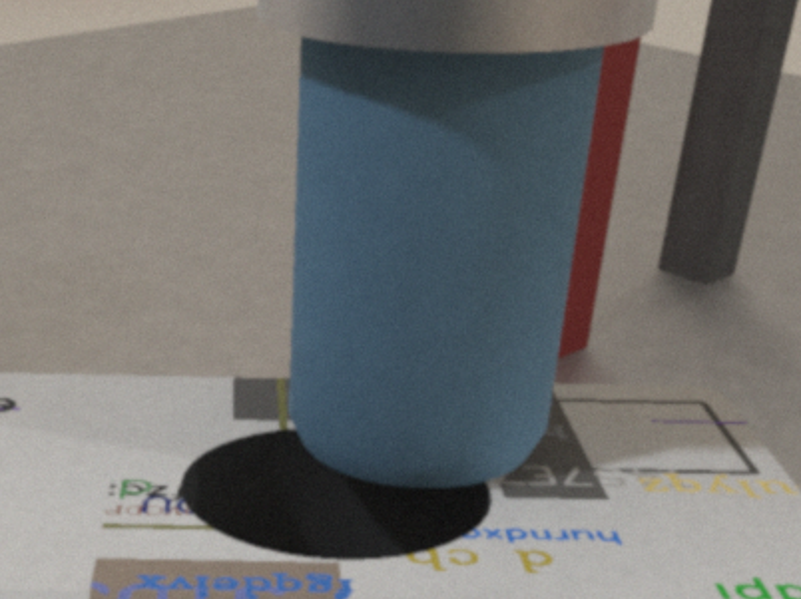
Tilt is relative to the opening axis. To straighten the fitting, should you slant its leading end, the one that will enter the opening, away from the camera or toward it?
toward

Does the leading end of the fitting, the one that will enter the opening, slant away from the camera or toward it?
away

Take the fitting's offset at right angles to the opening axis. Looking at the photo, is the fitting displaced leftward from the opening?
No

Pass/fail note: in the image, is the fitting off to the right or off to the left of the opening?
Off to the right

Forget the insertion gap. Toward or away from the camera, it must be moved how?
Toward the camera

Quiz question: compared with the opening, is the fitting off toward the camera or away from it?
Away from it

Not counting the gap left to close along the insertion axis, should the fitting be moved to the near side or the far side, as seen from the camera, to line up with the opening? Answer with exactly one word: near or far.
near
